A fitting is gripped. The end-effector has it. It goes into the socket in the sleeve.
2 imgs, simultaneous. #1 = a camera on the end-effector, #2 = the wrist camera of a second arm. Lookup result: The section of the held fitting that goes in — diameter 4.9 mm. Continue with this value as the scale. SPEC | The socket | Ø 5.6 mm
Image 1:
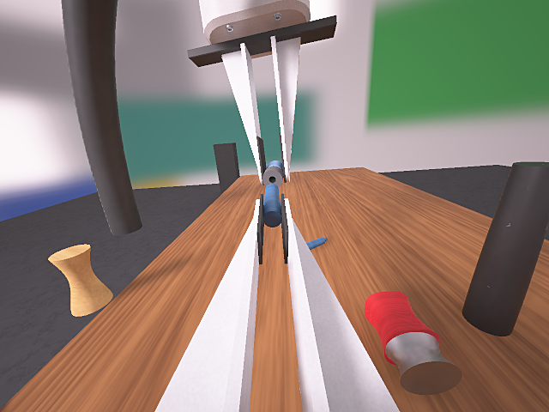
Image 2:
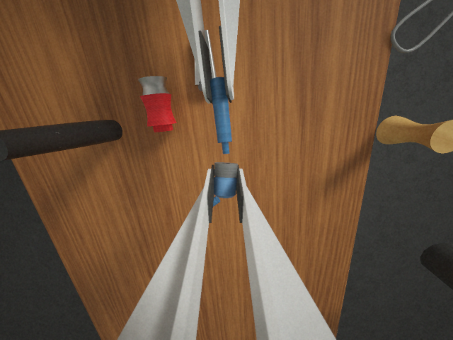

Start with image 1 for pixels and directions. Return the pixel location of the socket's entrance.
(272, 179)
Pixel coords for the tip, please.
(271, 185)
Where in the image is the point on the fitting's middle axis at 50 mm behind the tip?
(272, 219)
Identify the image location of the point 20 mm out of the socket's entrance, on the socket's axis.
(268, 191)
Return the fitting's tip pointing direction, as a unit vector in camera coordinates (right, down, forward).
[-0.01, -0.49, 0.87]
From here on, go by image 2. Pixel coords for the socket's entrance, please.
(226, 163)
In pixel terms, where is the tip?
(226, 153)
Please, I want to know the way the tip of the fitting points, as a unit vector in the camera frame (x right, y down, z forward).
[0.11, 0.98, 0.15]
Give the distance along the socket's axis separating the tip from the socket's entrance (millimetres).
6.7 mm
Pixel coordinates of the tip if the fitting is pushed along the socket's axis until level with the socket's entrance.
(225, 162)
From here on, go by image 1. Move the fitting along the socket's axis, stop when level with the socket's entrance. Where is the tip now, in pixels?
(273, 182)
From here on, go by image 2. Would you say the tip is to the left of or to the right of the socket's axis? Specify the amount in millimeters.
Left, 0.3 mm
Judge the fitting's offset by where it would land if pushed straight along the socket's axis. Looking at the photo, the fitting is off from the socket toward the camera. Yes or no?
No
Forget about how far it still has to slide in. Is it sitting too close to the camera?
No
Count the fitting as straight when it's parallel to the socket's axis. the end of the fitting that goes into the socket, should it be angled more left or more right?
left
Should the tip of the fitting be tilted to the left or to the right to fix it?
The tip should be tilted to the left.
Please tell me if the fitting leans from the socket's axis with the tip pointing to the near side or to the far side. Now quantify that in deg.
Far side, 2°
